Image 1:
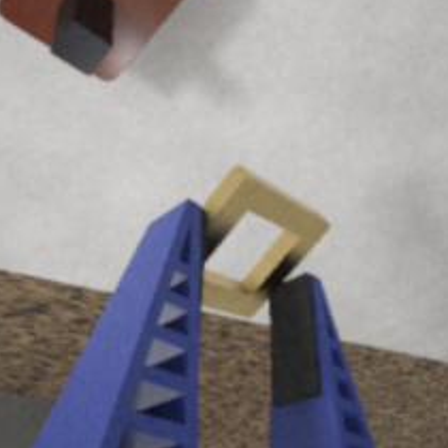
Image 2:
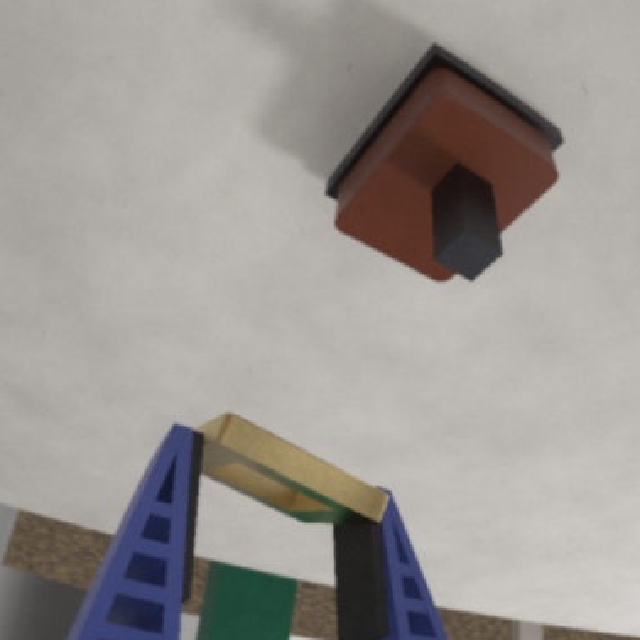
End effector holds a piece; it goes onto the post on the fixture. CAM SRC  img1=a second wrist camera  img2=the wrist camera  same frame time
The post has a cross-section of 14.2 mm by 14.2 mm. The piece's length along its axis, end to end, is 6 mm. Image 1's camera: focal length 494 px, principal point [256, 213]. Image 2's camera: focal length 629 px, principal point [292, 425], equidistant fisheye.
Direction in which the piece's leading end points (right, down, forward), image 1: [-0.46, -0.57, 0.68]
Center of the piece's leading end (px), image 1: [239, 242]
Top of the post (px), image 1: [81, 49]
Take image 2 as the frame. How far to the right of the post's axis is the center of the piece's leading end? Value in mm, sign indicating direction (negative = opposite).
-43.1
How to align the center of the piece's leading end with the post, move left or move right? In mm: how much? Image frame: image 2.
43.1 mm right
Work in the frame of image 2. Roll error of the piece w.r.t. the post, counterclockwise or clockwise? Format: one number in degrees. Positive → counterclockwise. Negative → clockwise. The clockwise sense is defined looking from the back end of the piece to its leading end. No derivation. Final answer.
-1
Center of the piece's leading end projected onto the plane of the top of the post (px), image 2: [315, 228]
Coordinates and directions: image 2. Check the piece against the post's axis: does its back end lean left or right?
Left
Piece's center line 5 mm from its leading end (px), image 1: [247, 254]
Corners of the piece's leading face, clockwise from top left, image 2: [179, 435], [228, 410], [393, 496], [312, 501]
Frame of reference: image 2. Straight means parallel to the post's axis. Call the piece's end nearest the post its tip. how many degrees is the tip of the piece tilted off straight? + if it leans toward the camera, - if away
+11°
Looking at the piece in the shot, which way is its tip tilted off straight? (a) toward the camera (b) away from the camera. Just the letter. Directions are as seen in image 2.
a
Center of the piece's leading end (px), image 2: [277, 463]
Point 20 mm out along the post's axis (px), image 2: [472, 308]
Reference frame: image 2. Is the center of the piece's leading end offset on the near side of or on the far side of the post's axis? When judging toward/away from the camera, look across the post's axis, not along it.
Near side
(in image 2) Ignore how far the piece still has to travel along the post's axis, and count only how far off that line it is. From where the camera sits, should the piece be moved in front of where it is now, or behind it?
behind
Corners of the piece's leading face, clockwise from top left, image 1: [235, 161], [321, 212], [242, 304], [145, 276]
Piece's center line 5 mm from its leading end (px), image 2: [268, 485]
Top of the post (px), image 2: [468, 257]
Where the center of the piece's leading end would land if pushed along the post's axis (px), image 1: [208, 84]
